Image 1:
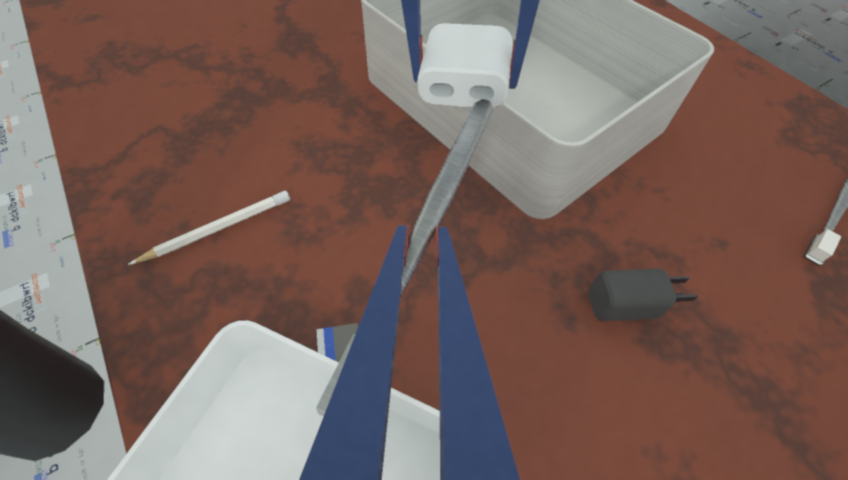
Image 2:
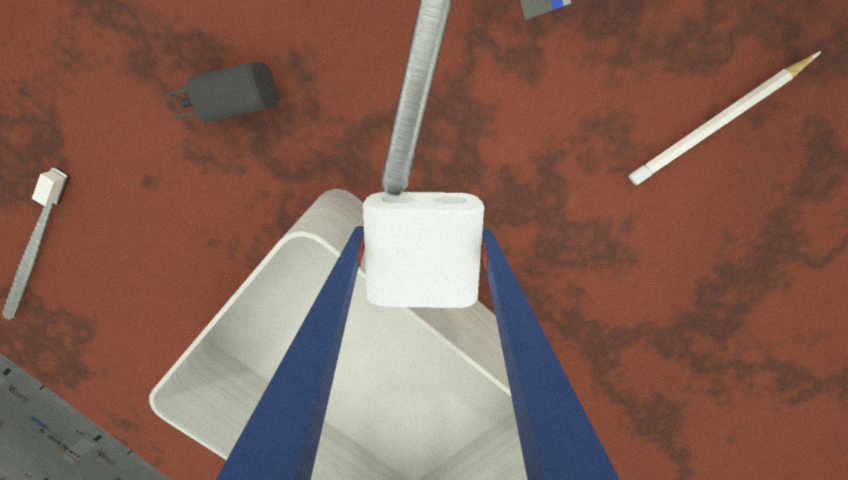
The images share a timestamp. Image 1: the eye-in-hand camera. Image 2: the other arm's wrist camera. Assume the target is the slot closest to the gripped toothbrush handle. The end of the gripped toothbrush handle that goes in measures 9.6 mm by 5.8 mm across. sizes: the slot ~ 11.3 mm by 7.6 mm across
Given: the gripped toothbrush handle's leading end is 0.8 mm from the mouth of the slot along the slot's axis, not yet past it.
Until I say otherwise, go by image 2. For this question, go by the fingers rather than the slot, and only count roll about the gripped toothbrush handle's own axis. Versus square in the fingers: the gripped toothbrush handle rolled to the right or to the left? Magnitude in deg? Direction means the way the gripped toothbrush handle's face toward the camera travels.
0°
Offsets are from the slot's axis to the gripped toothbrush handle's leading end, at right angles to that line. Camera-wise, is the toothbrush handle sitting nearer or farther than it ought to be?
farther
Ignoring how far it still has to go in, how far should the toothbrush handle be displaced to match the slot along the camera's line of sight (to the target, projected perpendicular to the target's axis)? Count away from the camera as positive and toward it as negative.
-4.8 mm
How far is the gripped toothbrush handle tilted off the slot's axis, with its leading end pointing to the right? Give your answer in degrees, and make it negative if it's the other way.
-13
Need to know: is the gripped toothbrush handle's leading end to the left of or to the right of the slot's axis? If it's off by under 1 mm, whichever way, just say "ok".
left
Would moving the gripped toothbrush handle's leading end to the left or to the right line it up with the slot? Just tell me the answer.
right
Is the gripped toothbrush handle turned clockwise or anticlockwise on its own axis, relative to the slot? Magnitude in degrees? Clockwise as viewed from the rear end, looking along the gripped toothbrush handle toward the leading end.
clockwise, 4°
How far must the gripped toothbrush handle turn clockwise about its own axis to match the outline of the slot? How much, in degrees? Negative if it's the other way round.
-4
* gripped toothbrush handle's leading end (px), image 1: (485, 102)
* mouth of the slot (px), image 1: (481, 92)
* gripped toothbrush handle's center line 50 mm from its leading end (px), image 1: (448, 180)
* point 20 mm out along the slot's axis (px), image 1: (477, 122)
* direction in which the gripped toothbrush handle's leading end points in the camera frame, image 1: [0.37, -0.77, 0.51]
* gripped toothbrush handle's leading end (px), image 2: (392, 192)
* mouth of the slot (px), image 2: (397, 199)
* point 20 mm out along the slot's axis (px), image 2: (397, 141)
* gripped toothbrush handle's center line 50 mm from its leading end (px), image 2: (426, 42)
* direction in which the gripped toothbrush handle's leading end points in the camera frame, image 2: [-0.24, 0.89, 0.38]
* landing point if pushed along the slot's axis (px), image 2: (392, 195)
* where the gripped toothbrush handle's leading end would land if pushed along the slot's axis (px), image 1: (486, 101)
